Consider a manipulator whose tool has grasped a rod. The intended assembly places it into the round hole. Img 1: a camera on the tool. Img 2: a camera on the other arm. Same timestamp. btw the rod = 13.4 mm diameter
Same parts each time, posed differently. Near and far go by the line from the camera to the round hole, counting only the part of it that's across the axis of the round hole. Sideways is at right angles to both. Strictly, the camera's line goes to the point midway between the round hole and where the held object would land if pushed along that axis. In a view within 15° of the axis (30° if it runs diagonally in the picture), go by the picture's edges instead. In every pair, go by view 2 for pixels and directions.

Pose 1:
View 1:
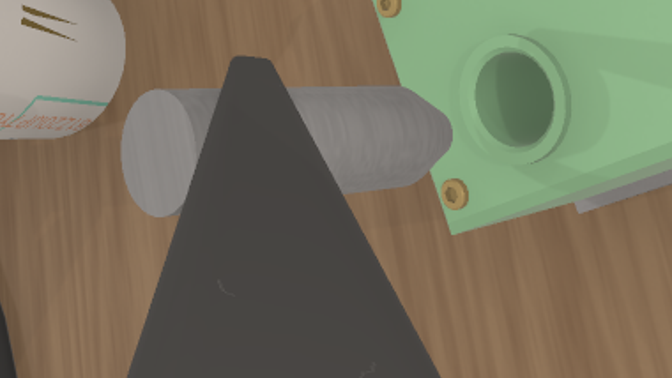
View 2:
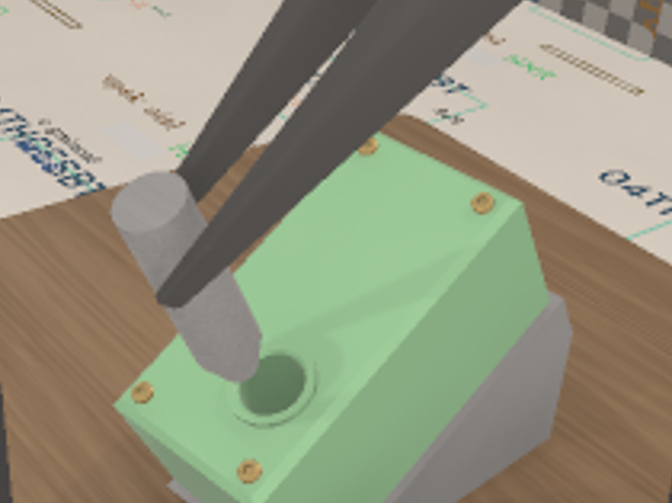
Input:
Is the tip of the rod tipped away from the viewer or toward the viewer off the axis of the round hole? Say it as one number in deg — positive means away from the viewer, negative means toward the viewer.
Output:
-4
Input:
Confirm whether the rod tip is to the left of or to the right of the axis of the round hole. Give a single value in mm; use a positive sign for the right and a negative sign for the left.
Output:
-3.3
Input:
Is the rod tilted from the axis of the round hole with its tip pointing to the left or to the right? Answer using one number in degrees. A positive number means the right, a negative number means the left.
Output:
-3

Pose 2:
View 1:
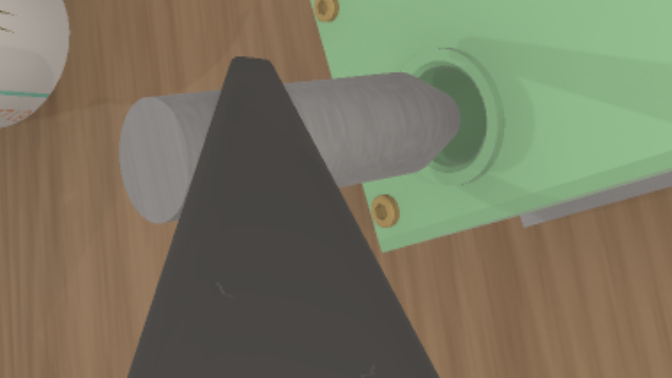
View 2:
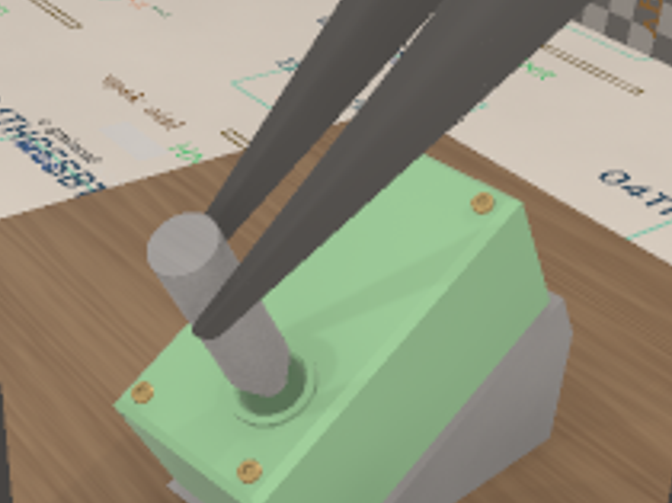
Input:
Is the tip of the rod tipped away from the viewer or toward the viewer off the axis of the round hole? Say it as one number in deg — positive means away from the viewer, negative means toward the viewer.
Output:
0
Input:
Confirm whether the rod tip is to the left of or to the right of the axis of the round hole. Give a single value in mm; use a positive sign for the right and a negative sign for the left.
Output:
0.0
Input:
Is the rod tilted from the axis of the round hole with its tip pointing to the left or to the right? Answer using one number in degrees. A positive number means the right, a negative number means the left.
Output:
0

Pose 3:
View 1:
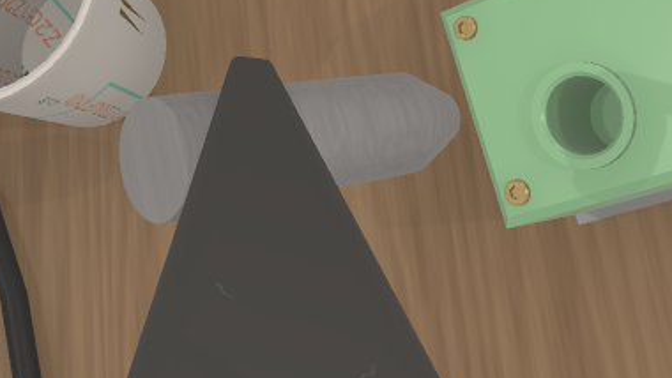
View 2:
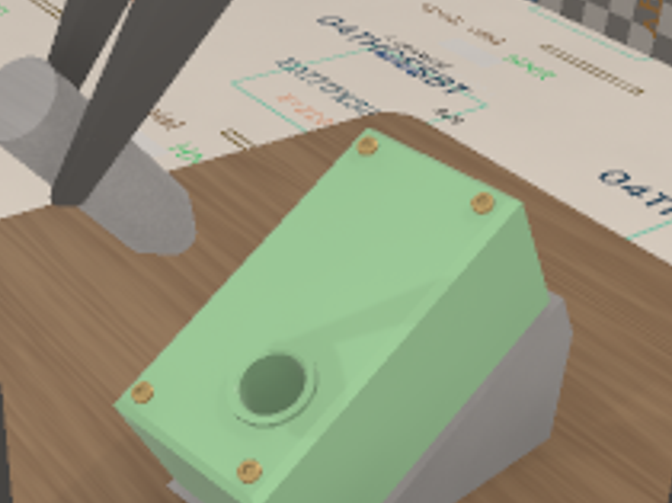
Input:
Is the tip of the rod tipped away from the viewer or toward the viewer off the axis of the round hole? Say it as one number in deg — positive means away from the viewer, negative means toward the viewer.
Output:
6
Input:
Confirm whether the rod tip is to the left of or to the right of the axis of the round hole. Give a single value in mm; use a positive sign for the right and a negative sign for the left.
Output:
0.1
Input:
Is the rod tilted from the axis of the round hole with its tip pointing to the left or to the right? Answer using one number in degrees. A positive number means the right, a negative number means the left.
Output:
11

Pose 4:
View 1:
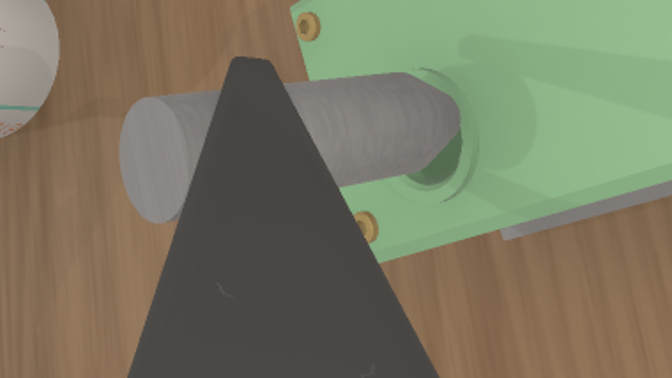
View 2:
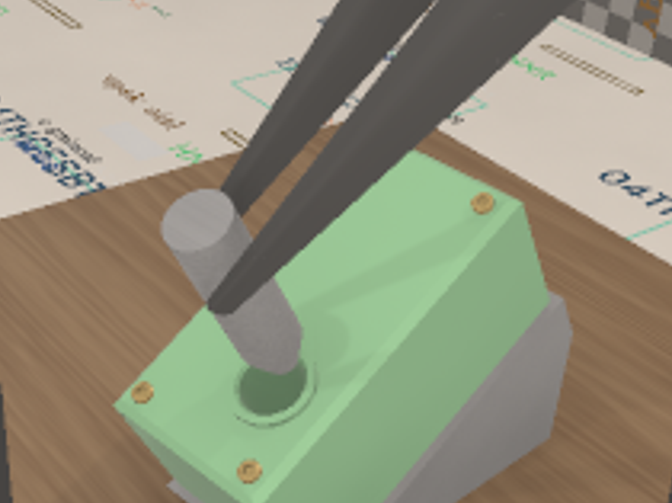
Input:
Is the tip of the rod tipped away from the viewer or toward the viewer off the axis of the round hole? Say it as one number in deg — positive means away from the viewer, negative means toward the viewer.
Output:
0
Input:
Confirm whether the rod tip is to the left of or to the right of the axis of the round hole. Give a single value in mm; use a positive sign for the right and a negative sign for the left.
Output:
4.4
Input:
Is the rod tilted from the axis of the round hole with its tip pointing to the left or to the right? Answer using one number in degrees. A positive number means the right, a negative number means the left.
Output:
0

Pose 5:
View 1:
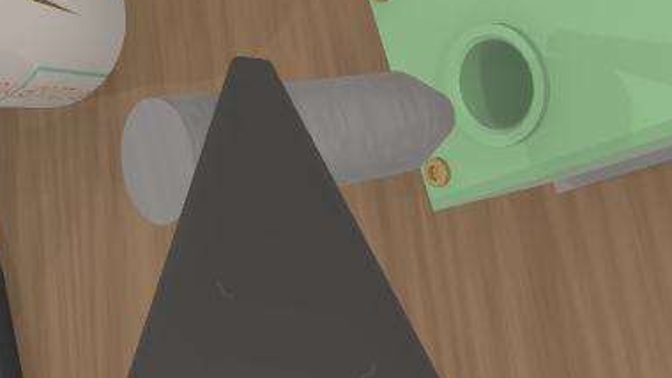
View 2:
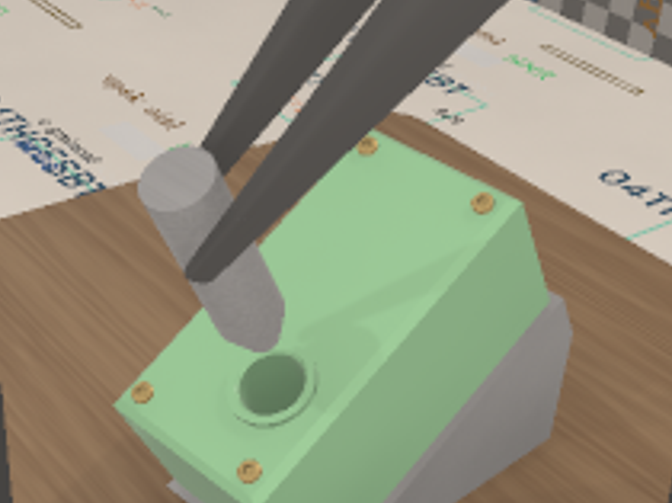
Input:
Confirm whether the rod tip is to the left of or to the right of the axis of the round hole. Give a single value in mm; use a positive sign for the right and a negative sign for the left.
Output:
3.3
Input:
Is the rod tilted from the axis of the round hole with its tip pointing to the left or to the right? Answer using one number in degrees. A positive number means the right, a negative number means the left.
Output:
-2
